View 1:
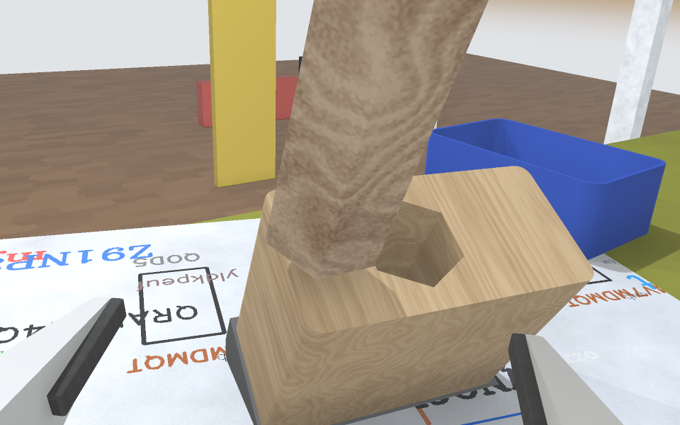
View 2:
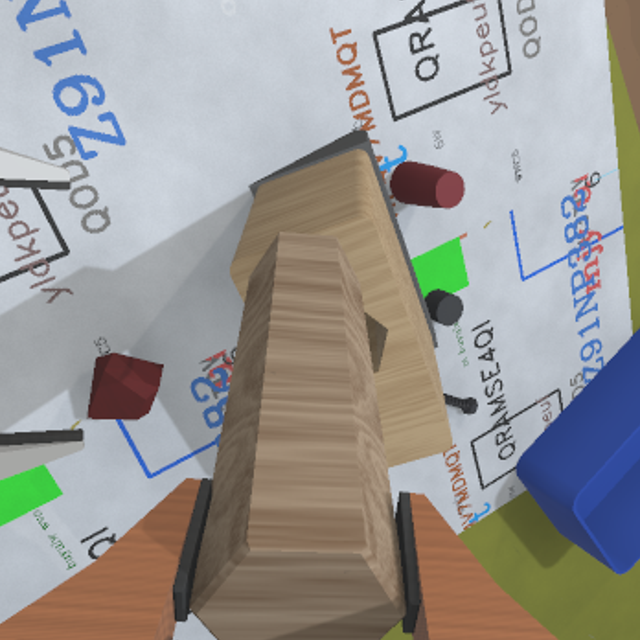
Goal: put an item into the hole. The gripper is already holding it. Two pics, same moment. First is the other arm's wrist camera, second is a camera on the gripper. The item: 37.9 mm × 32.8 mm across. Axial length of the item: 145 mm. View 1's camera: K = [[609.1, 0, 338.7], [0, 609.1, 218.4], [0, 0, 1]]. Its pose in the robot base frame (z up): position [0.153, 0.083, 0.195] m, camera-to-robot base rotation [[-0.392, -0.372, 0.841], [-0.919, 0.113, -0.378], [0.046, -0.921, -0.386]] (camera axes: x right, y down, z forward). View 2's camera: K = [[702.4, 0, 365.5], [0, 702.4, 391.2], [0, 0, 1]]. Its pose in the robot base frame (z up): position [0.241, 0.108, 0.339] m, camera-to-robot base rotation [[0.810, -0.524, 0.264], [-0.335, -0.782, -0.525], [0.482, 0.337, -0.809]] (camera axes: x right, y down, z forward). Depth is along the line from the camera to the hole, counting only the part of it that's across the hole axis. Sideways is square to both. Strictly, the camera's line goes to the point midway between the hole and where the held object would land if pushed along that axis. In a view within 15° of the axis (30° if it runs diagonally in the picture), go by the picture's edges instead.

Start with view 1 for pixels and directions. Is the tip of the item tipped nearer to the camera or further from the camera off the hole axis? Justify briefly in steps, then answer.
Tip at [323, 232]
50 mm back along its center line: [363, 101]
If it were straight, that would be at [367, 108]
The difference has a component of 5.0 px further from the camera
At about 2.6 px/mm, that's 5.0 / 2.6 = 1.9 mm
Its back end leans asin(1.9 / 50) = 2° that way, so its tip points nearer to the camera
So: nearer
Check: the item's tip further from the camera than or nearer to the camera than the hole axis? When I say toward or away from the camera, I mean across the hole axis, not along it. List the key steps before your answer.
View 1: tip at [323, 232], hole at [411, 240]
View 2: tip at [305, 278], hole at [341, 344]
Let g be the gap along the axis, d the offset away from view 1's camera, and s the offset to the right in view 1
s ≈ -26.4 mm
In view 1 it looks -10.8 mm out along the axis: 0.67 g + 0.74 d + 0.07 s = -10.8
In view 2 it looks -12.8 mm across the axis (right is positive): 0.95 d - 0.31 s = -12.8
Solving: g = 11.0 mm, d = -22.1 mm
So: nearer
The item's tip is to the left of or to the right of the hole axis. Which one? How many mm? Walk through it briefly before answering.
Tip at [323, 232], hole at [411, 240]
Gap along the axis ≈ 11.0 mm
Pushed straight in, it lands at [315, 253]
Its miss has a component of 80.9 px to the left
Scale that way ≈ 3.06 px/mm
Offset = 80.9 / 3.06 = 26.4 mm
So: 26.4 mm left
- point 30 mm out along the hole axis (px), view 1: [443, 181]
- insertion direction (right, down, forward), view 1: [-0.23, 0.62, 0.75]
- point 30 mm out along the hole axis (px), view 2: [340, 387]
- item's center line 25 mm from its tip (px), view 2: [304, 310]
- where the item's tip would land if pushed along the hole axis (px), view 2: [306, 265]
